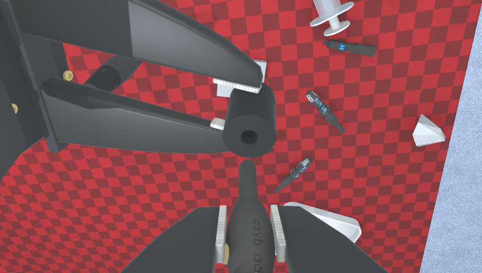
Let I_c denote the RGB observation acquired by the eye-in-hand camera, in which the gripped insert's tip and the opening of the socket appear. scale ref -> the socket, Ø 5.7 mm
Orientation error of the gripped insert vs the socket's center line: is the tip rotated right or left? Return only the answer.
Left

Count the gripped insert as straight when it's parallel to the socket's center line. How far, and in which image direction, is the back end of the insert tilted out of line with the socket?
5° to the right

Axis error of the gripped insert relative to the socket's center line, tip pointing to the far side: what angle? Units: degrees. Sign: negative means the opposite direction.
+1

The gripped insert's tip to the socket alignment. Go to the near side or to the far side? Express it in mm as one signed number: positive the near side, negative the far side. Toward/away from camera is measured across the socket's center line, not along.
+1.5

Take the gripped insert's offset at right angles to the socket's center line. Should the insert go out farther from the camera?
No
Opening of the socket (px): x=249, y=137
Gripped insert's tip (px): x=247, y=163
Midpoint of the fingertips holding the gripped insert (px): x=248, y=212
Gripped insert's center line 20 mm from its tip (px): x=249, y=218
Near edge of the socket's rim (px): x=249, y=130
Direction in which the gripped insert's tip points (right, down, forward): [-0.01, -0.61, 0.79]
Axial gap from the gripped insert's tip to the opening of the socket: 10.5 mm
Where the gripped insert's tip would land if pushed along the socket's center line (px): x=248, y=141
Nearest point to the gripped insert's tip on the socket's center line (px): x=247, y=159
